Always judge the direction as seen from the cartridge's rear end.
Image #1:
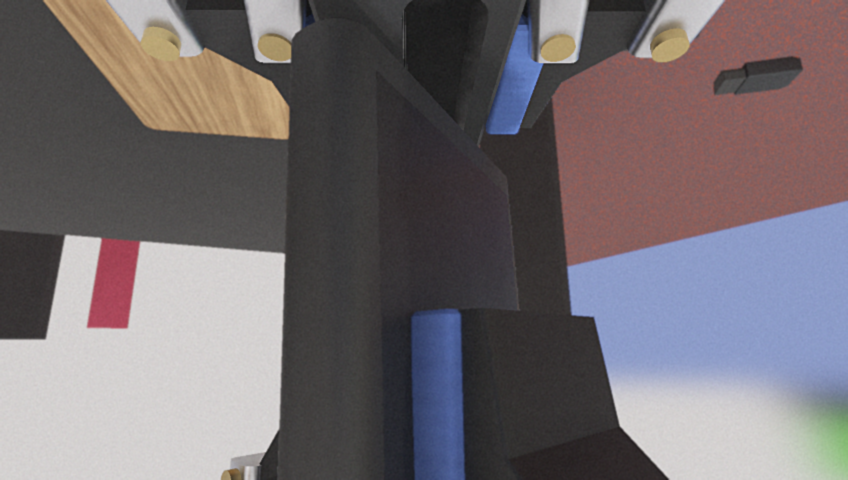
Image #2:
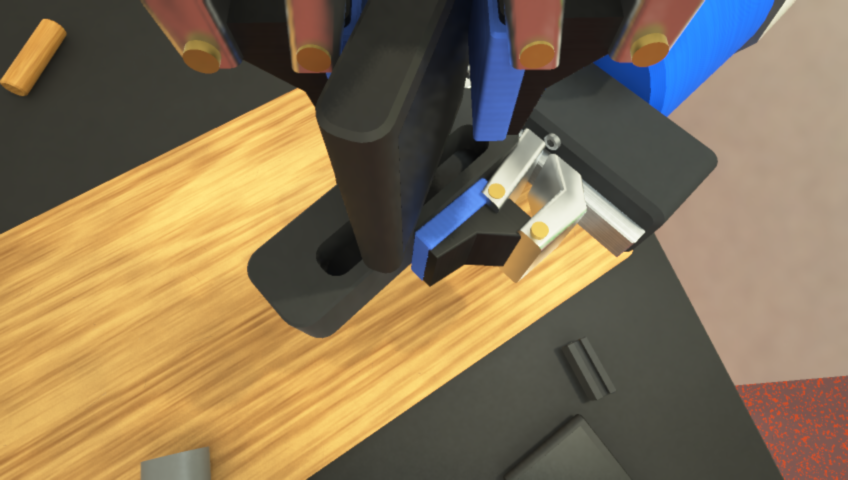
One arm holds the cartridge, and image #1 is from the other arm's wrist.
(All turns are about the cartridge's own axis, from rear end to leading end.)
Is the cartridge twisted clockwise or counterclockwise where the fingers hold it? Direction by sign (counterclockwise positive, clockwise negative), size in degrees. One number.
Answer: -19
